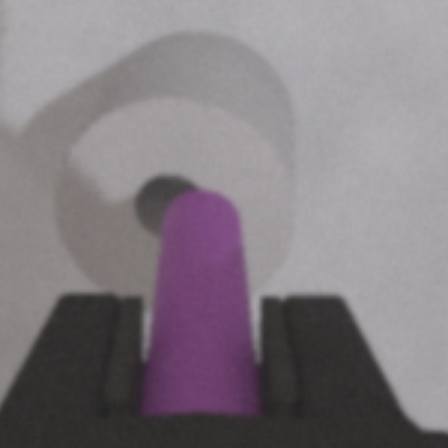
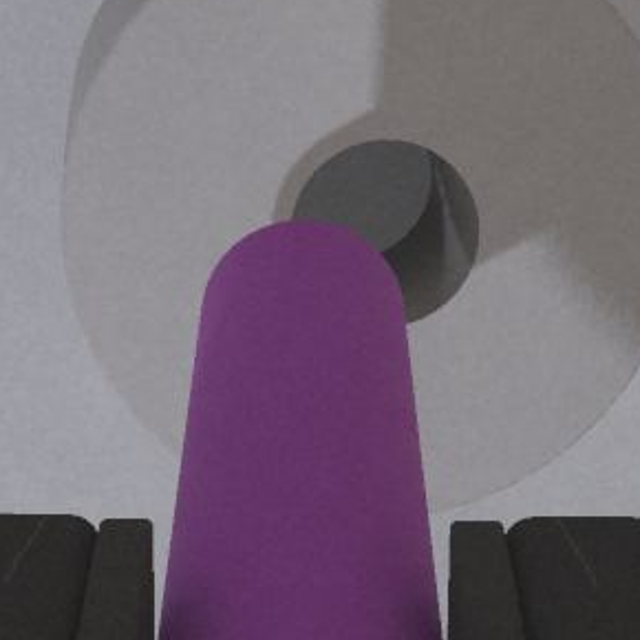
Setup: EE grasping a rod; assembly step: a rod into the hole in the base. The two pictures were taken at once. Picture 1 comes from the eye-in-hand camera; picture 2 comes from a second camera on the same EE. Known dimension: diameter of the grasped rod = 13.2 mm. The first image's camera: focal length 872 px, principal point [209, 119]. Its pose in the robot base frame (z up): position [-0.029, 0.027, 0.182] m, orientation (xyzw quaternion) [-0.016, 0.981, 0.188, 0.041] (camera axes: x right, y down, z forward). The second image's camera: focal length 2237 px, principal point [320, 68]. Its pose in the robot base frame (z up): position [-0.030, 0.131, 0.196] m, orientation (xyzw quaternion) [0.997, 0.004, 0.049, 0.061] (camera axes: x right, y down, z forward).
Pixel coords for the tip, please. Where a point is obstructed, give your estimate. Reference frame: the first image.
[202, 224]
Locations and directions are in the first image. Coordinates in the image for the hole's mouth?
[170, 207]
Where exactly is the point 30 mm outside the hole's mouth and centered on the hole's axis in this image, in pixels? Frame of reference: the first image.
[145, 300]
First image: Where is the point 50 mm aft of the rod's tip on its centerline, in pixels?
[201, 388]
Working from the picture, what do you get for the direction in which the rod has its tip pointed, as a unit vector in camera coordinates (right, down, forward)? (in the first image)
[-0.01, -0.25, 0.97]
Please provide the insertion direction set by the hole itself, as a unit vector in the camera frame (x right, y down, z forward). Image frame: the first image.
[0.09, -0.37, 0.93]
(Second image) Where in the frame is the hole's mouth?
[384, 233]
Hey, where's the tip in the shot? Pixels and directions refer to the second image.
[302, 311]
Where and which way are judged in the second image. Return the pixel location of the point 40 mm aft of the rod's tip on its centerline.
[300, 609]
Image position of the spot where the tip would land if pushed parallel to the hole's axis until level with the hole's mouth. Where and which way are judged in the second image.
[288, 275]
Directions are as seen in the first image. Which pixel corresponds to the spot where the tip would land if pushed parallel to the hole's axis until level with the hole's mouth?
[208, 195]
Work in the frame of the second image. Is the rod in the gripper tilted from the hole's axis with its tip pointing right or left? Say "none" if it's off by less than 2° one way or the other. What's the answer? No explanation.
right
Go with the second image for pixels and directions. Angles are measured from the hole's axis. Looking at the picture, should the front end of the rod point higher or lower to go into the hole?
lower
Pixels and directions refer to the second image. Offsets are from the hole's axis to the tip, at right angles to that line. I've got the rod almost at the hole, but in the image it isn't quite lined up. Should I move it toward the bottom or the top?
top
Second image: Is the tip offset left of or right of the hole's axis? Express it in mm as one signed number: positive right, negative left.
-7
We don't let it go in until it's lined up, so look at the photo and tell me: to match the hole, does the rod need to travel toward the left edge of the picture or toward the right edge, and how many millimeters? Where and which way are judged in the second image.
Toward the right edge, 7 mm
